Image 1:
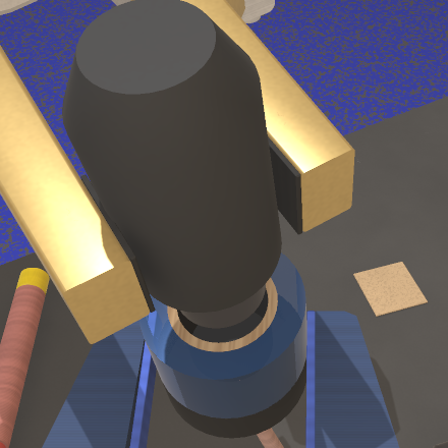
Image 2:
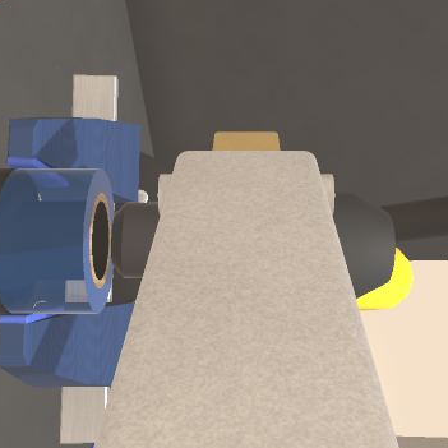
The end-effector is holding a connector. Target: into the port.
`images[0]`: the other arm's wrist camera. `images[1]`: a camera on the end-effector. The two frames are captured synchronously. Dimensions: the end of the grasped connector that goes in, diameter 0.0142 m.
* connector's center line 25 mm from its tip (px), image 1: (193, 200)
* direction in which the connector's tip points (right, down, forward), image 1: [0.05, 0.55, 0.83]
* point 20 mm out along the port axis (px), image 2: (208, 240)

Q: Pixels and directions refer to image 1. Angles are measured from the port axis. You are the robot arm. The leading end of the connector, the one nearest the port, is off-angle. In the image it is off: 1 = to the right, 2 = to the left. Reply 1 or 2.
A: 1

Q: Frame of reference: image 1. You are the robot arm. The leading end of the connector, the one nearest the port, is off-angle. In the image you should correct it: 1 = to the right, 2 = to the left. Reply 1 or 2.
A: 2
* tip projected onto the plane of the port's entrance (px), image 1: (223, 301)
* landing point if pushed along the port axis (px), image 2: (100, 239)
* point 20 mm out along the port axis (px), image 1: (206, 226)
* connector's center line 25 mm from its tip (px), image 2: (249, 243)
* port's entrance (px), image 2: (100, 240)
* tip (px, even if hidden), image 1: (222, 293)
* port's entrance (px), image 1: (222, 302)
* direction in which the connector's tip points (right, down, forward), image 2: [-1.00, -0.04, -0.06]
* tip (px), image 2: (115, 239)

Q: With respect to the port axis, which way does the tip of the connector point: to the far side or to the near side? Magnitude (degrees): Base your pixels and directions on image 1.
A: 3° to the far side

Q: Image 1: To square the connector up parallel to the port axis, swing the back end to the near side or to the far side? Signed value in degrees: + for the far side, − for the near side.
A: +3

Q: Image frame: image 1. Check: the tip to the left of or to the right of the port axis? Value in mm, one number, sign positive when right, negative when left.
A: +0.2
